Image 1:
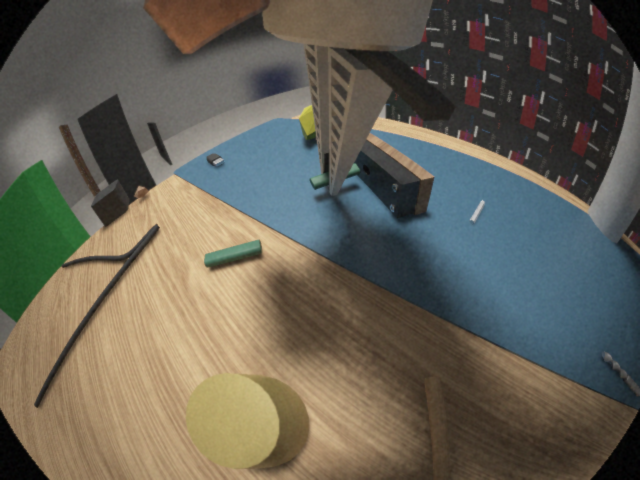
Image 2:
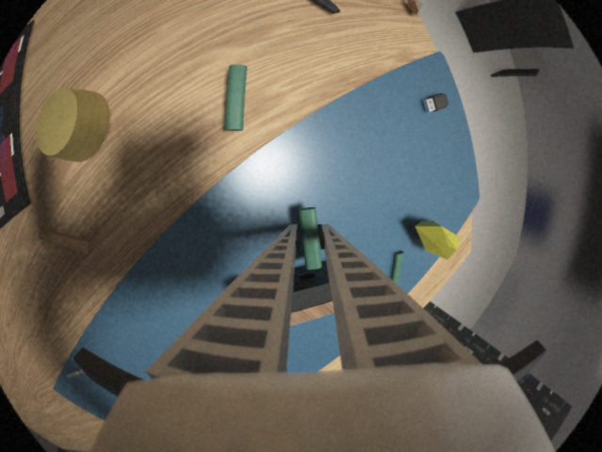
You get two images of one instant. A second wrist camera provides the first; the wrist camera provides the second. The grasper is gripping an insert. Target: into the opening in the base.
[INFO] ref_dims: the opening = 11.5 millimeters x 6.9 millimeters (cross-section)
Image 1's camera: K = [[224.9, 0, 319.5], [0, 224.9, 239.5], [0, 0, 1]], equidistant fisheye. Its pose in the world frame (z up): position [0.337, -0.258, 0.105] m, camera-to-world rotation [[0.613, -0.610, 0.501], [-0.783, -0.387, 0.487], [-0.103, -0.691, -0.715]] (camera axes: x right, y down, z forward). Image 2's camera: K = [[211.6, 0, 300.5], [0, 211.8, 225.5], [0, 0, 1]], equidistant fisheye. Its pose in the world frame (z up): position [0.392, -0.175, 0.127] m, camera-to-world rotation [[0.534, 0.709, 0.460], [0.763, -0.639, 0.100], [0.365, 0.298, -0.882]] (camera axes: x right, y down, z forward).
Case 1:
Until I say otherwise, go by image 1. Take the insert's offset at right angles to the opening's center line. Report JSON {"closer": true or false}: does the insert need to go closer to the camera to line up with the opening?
{"closer": true}
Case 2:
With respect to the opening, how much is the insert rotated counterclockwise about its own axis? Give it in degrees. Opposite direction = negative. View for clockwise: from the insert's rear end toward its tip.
-23
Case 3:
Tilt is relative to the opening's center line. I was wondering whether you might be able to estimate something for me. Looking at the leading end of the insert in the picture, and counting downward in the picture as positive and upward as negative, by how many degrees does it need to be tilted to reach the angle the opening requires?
+5°
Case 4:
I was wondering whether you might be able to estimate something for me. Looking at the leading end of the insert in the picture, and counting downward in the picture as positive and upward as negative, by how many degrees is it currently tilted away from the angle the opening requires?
-5°
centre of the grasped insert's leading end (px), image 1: (357, 168)
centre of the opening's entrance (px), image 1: (366, 169)
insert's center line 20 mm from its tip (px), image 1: (335, 175)
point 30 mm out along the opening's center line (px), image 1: (331, 177)
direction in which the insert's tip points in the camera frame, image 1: [0.91, -0.38, 0.17]
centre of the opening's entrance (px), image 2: (306, 276)
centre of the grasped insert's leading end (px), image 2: (313, 267)
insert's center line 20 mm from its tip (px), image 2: (310, 239)
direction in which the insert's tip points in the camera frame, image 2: [0.12, 0.94, 0.31]
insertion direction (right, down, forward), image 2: [0.02, 0.94, 0.33]
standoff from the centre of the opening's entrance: 6 mm
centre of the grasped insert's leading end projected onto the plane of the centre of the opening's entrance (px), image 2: (313, 274)
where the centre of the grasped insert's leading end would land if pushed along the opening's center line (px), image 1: (363, 167)
